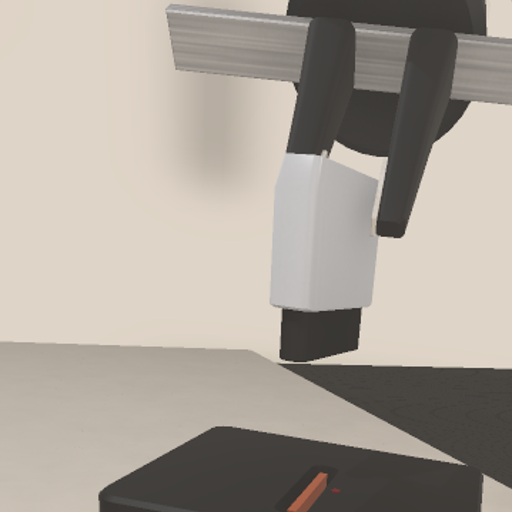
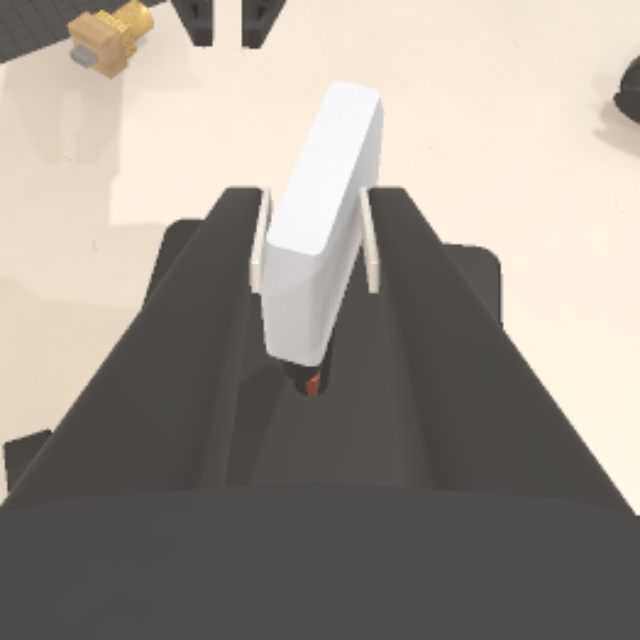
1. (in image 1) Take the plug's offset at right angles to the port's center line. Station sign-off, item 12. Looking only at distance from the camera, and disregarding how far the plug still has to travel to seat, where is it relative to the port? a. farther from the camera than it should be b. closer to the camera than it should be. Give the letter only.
a
